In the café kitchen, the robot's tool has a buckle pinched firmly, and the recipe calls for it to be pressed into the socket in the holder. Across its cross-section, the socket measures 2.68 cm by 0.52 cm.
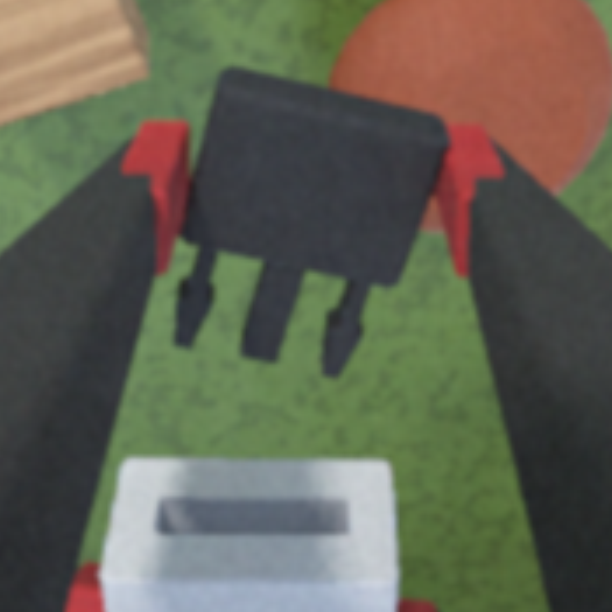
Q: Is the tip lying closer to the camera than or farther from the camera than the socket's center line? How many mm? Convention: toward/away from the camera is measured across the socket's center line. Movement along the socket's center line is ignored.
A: Farther, 12.2 mm
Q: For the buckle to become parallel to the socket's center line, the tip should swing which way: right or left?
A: Right
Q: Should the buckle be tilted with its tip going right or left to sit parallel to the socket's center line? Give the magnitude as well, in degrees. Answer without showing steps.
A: Right, 15 degrees
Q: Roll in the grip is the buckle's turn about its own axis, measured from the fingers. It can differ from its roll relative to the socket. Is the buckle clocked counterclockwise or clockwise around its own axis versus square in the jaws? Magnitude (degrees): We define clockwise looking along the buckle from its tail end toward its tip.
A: Counterclockwise, 1 degree
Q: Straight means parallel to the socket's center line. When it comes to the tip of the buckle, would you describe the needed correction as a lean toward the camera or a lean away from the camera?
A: Away
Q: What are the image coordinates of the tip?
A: [257, 350]
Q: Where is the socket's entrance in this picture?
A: [253, 516]
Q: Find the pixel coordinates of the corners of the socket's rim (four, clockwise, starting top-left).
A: [158, 497], [350, 498], [351, 535], [152, 534]
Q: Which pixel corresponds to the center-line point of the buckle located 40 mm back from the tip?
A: [335, 107]
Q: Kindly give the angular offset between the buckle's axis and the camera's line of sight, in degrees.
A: 48 degrees
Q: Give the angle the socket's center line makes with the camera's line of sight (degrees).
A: 32 degrees
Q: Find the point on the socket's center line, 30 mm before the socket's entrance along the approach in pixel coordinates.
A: [247, 365]
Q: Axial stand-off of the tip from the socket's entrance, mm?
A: 18.0 mm
